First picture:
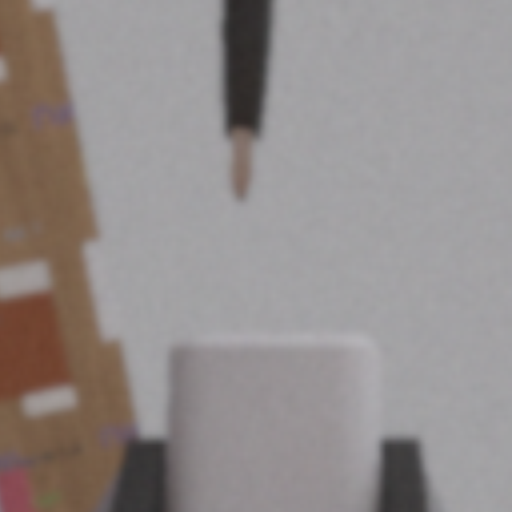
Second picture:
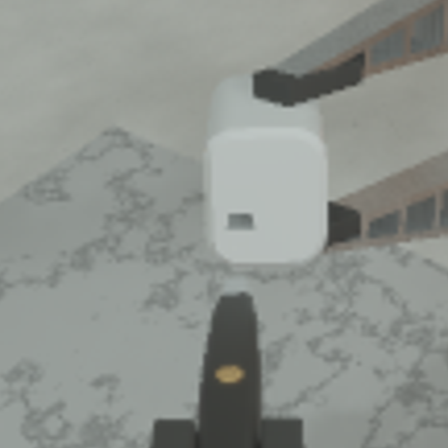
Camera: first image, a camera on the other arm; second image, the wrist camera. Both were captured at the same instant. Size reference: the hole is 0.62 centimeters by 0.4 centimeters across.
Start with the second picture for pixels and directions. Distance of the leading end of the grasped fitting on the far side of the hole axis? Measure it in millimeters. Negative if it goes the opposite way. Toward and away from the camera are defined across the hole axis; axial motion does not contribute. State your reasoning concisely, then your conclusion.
The second picture: tip at (237, 282), hole at (240, 221)
The first picture: tip at (240, 198), hole at (249, 350)
Let g be the gap along the axis, d the offset away from the second picture's camera, and s the offset to the right in the second picture
s ≈ -0.1 mm
In the second picture it looks 11.7 mm out along the axis: 0.4 g + 0.92 d = 11.7
In the first picture it looks 24.8 mm out along the axis: 0.99 g - 0.02 d + 0.14 s = 24.8
Solving: g = 25.1 mm, d = 1.8 mm
Final answer: 1.8
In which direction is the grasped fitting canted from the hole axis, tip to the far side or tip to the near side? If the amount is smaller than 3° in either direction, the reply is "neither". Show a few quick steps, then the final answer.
Tip at (237, 282)
50 mm back along its center line: (230, 422)
If it were straight, that would be at (230, 428)
The difference has a component of 5.8 px to the near side
At about 5.49 px/mm, that's 5.8 / 5.49 = 1.1 mm
Its back end leans asin(1.1 / 50) = 1° that way, so its tip points to the far side
Final answer: neither
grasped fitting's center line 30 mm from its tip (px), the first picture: (247, 28)
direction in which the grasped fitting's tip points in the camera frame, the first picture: [-0.02, 0.98, -0.21]
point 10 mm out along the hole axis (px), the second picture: (239, 241)
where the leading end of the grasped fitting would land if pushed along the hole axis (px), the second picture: (239, 229)
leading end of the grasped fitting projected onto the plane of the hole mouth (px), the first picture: (238, 350)
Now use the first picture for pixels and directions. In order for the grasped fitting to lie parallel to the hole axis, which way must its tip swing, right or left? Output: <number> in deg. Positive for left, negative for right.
-1
